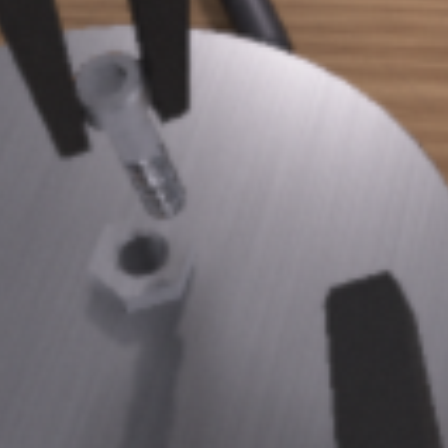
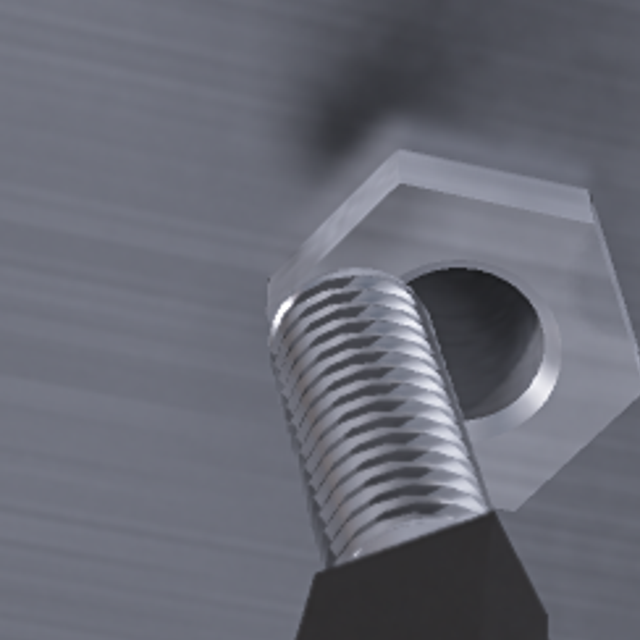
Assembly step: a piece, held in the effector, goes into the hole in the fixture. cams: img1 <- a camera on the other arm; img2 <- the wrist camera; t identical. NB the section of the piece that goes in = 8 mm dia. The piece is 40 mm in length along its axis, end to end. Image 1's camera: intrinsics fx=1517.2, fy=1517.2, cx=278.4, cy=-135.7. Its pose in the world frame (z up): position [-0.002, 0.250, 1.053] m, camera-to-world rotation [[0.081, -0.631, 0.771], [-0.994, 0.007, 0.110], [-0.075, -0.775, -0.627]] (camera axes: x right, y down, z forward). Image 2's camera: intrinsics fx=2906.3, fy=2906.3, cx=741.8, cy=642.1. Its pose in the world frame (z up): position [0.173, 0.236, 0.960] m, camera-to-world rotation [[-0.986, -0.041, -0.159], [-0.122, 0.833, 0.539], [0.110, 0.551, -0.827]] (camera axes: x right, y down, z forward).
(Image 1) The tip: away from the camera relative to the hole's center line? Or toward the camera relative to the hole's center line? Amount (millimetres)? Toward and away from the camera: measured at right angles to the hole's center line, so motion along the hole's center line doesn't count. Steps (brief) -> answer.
Image 1: tip at (166, 200), hole at (140, 253)
Image 2: tip at (348, 333), hole at (458, 353)
Let g be the gap along the axis, d the offset away from image 1's camera, and s the offset to the right in image 1
s ≈ 6.3 mm
In image 1 it looks 8.0 mm out along the axis: 0.61 g + 0.79 d - 0.01 s = 8.0
In image 2 it looks -5.2 mm across the axis (right is positive): -0.98 d - 0.18 s = -5.2
Solving: g = 7.8 mm, d = 4.1 mm
Answer: away, 4.1 mm
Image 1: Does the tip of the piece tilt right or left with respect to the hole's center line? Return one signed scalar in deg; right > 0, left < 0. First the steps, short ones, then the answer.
Tip at (166, 200)
30 mm back along its center line: (122, 112)
If it were straight, that would be at (144, 88)
The difference has a component of 26.2 px left
At about 5.99 px/mm, that's 26.2 / 5.99 = 4.4 mm
Its back end leans asin(4.4 / 30) = 8° that way, so its tip points right
Answer: 8
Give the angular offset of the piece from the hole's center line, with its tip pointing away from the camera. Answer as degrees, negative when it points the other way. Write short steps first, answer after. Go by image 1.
Tip at (166, 200)
30 mm back along its center line: (122, 112)
If it were straight, that would be at (144, 88)
The difference has a component of 16.9 px toward the camera
At about 4.36 px/mm, that's 16.9 / 4.36 = 3.9 mm
Its back end leans asin(3.9 / 30) = 7° that way, so its tip points away from the camera
Answer: 7
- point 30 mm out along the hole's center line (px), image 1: (117, 144)
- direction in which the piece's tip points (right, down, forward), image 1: [0.19, 0.65, 0.73]
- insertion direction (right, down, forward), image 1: [0.07, 0.78, 0.63]
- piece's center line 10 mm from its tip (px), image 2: (383, 455)
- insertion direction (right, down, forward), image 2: [-0.11, -0.55, 0.83]
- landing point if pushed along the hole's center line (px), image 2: (348, 261)
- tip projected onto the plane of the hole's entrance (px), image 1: (171, 227)
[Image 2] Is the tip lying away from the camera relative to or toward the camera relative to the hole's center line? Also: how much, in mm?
toward, 5.3 mm
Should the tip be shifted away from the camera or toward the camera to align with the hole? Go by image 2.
away
